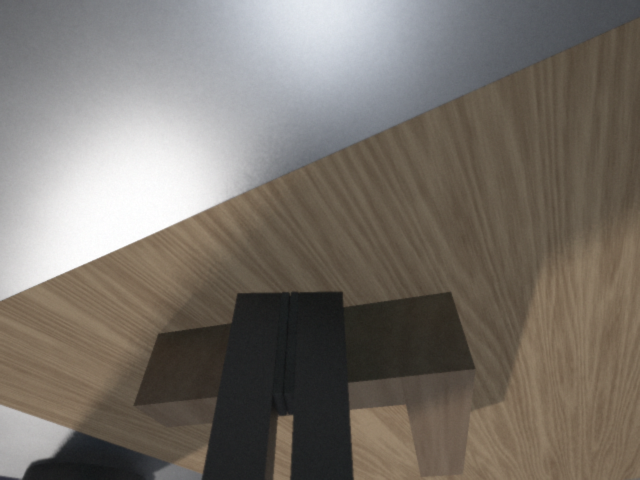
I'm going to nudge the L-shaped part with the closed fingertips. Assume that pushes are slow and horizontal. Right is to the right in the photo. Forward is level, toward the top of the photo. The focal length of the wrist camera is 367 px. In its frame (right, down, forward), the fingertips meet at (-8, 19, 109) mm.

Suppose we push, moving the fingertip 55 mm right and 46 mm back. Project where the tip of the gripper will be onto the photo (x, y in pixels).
(440, 373)

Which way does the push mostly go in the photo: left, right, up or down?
right

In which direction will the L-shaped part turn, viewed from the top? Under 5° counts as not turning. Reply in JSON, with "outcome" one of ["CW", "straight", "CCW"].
{"outcome": "CW"}

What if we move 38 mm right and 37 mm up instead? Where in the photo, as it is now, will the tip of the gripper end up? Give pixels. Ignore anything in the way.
(453, 439)

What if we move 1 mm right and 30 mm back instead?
(298, 353)

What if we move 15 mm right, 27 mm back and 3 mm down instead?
(337, 341)

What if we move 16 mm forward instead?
(288, 270)

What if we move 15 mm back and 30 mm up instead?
(289, 426)
